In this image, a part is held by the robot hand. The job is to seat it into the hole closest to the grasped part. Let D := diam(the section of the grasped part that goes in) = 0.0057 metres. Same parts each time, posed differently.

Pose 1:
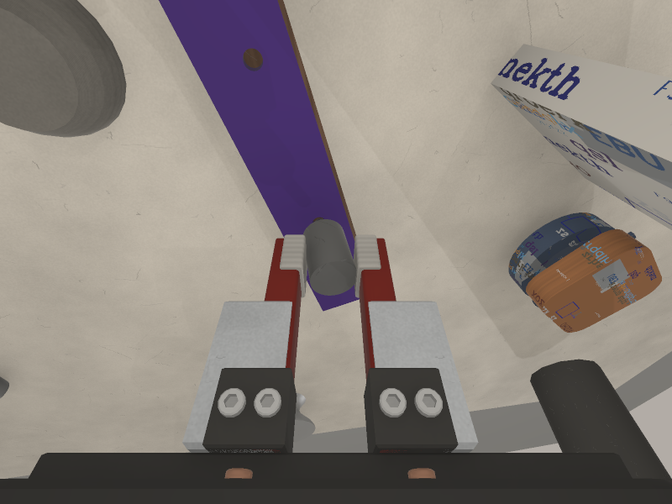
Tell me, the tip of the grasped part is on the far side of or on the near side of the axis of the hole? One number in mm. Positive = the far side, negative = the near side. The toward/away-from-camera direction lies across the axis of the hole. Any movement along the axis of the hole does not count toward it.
-3
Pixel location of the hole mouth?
(319, 222)
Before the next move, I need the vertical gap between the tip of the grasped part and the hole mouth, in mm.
5

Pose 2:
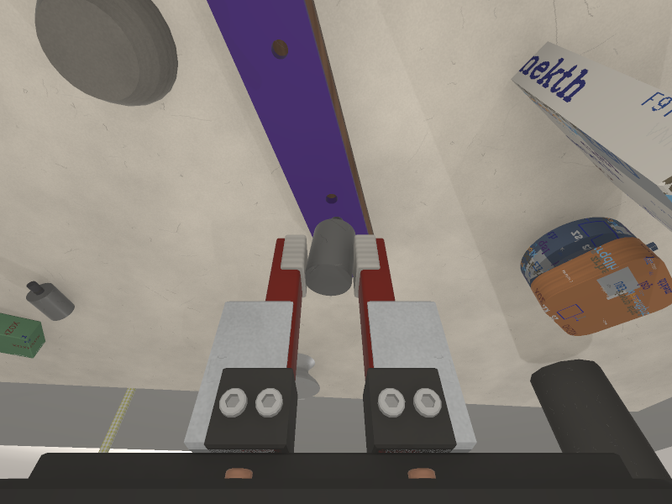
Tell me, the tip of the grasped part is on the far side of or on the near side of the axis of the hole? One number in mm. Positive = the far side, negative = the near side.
-5
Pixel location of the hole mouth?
(331, 198)
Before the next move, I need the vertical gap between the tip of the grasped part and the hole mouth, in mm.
24

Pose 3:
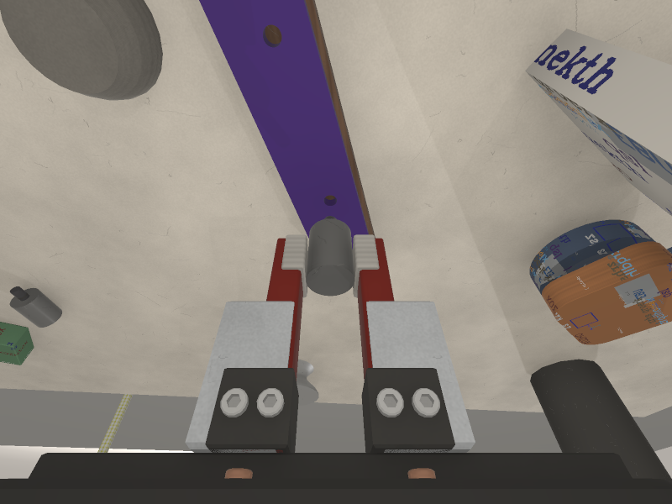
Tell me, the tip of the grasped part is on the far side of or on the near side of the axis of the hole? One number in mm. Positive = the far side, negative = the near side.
0
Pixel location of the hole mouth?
(330, 200)
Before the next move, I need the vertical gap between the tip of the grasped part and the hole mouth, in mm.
15

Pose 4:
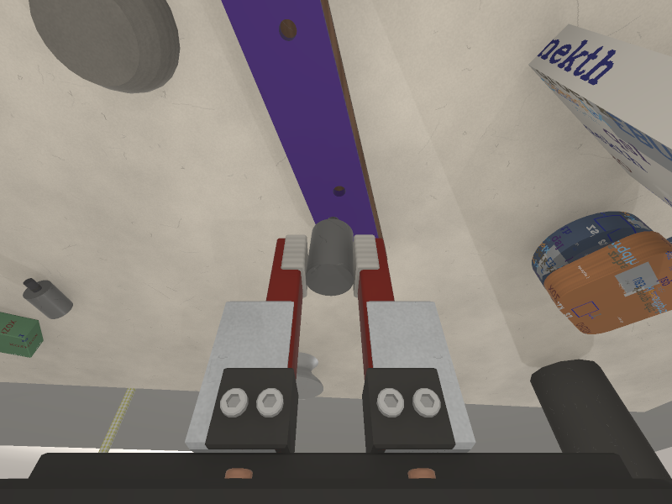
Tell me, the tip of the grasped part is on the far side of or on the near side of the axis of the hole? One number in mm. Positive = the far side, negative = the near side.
1
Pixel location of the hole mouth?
(339, 191)
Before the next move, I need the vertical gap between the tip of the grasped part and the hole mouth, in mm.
21

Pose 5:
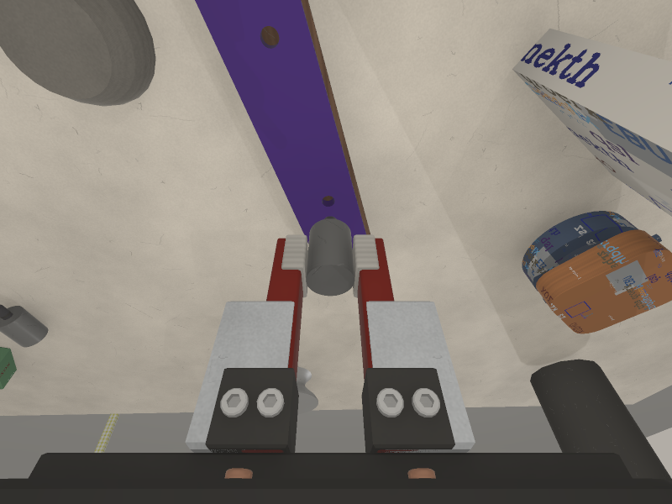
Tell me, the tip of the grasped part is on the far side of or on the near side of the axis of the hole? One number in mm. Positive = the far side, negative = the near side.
0
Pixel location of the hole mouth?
(328, 201)
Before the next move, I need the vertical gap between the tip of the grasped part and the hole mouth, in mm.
15
